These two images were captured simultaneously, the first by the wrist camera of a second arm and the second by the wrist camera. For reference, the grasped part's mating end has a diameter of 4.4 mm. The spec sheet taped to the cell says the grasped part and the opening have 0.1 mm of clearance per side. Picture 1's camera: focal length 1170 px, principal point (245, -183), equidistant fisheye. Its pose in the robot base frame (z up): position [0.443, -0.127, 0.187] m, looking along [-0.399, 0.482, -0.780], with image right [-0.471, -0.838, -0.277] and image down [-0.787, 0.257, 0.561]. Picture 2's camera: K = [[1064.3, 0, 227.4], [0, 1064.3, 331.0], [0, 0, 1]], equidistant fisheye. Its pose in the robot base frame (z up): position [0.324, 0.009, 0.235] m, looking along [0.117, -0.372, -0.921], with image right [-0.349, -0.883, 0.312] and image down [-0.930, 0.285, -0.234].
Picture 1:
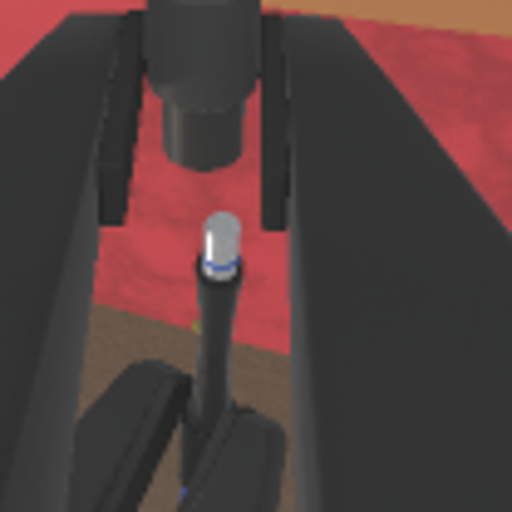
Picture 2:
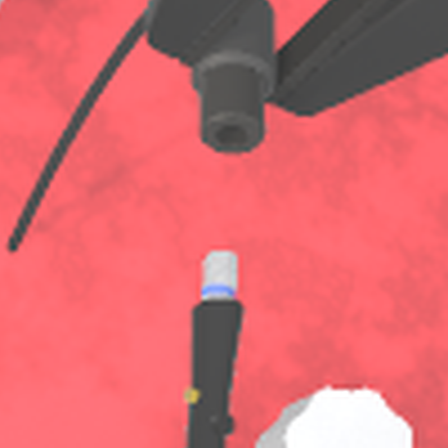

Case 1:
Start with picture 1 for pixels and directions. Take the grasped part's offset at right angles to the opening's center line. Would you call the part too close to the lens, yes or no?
No

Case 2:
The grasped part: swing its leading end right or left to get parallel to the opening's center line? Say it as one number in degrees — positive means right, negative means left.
-2

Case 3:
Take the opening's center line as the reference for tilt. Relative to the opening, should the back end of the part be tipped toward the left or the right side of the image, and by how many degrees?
Toward the right side, 2 degrees

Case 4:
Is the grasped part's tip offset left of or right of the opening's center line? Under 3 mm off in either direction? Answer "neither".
neither

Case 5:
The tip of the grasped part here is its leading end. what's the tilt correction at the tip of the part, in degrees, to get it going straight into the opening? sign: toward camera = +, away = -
-2°

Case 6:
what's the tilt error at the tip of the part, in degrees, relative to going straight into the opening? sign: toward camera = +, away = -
+2°
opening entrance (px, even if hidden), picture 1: (203, 148)
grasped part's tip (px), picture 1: (222, 223)
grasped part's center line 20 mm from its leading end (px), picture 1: (216, 325)
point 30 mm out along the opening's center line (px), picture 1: (205, 325)
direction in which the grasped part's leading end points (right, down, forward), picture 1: [0.06, -0.90, -0.43]
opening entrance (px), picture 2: (232, 136)
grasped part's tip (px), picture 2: (221, 258)
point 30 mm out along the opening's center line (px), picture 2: (228, 332)
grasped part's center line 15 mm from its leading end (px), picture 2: (213, 360)
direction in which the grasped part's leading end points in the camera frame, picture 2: [0.07, -0.89, 0.46]
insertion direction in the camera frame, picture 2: [0.02, -0.89, 0.46]
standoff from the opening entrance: 16.3 mm
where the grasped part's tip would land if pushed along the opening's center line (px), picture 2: (224, 159)
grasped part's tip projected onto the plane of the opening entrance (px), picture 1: (223, 121)

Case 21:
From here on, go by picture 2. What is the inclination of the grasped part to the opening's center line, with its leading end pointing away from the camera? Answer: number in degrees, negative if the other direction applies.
0
